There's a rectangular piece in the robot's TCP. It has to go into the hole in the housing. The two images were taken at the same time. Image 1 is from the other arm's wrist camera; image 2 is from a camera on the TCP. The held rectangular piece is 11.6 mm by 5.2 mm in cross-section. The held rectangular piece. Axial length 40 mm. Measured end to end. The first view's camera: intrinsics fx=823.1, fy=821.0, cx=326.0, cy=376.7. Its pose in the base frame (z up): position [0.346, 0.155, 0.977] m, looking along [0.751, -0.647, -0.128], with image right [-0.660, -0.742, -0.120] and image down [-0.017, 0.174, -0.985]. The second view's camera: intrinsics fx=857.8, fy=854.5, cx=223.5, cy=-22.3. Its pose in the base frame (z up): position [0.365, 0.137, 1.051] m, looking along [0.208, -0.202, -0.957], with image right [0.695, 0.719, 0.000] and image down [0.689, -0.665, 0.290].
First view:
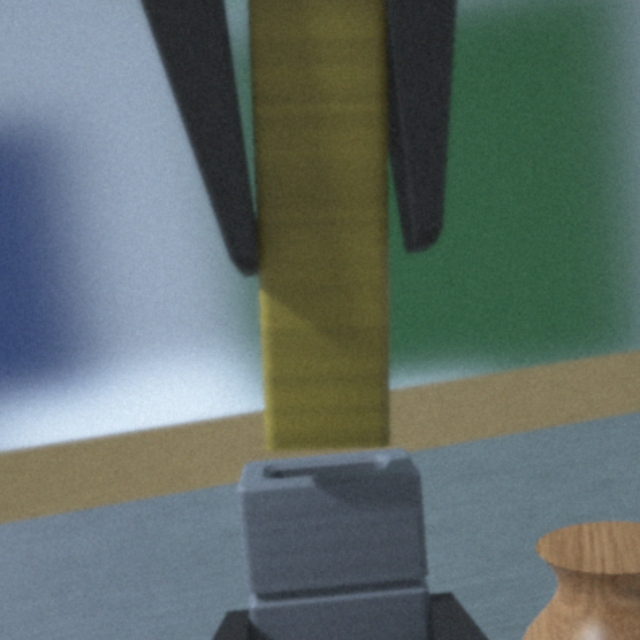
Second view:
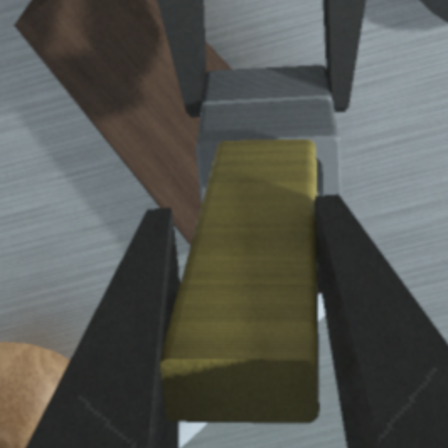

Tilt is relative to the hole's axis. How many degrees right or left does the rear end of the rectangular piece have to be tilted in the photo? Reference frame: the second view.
3.5° right.
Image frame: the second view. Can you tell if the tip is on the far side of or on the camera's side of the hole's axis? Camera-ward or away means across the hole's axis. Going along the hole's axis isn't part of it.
camera's side
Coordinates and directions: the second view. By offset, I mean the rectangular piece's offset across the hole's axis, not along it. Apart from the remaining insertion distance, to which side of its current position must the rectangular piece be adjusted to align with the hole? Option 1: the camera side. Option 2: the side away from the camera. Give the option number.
2
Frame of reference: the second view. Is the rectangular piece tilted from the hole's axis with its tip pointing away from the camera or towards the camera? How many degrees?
away, 4.9°
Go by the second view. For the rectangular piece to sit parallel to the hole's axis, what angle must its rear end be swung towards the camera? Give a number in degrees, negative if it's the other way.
-4.9
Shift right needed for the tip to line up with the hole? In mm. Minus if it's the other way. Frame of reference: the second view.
0.4
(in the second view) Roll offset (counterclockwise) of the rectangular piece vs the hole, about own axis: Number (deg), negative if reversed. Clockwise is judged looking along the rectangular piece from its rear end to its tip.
0.0
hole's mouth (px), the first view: (327, 466)
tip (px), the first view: (327, 441)
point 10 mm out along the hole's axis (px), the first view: (318, 368)
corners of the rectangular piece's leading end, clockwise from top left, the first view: (267, 435), (385, 431), (391, 447), (265, 451)
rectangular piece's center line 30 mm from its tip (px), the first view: (319, 109)
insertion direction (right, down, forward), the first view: [0.09, 0.99, 0.13]
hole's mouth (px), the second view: (270, 181)
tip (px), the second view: (266, 160)
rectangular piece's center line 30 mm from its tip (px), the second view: (248, 310)
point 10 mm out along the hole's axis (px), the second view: (271, 227)
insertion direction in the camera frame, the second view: [0.04, -0.29, 0.96]
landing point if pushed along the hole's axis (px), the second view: (266, 146)
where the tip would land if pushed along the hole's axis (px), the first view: (330, 477)
